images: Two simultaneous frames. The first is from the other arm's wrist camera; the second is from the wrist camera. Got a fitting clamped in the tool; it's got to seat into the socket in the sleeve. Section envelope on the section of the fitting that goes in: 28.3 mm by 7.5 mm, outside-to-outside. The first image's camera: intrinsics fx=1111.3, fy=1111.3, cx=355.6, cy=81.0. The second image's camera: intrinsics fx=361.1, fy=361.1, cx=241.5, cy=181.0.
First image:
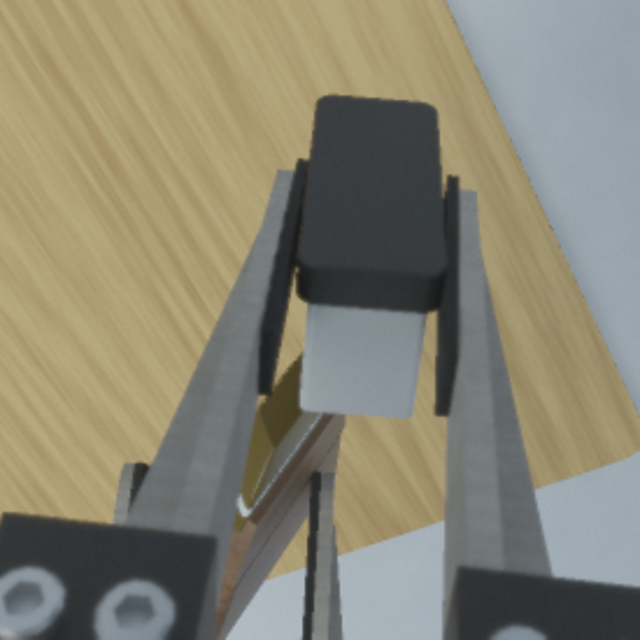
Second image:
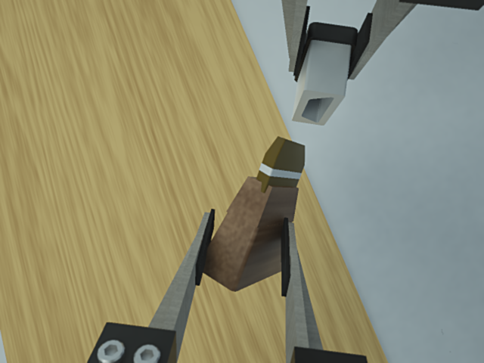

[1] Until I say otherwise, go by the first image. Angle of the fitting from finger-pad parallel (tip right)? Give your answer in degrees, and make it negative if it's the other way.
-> 13
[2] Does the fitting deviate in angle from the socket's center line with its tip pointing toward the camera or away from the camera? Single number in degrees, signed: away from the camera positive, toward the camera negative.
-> -16
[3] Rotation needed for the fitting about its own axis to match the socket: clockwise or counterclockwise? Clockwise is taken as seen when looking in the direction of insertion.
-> Clockwise
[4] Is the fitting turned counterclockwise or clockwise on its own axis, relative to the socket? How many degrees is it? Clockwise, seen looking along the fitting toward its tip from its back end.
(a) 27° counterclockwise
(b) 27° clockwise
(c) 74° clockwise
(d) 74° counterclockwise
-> a
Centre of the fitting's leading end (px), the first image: [299, 385]
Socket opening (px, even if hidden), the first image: [360, 318]
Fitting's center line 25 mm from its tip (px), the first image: [266, 460]
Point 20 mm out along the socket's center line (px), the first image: [349, 422]
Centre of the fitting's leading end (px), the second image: [290, 140]
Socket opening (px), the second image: [315, 109]
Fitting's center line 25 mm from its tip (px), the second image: [268, 201]
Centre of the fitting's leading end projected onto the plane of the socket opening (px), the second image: [295, 106]
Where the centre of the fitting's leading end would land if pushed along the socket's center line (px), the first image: [304, 314]
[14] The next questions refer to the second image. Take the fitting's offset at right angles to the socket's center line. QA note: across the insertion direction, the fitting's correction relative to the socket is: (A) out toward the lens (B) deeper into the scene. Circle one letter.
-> B
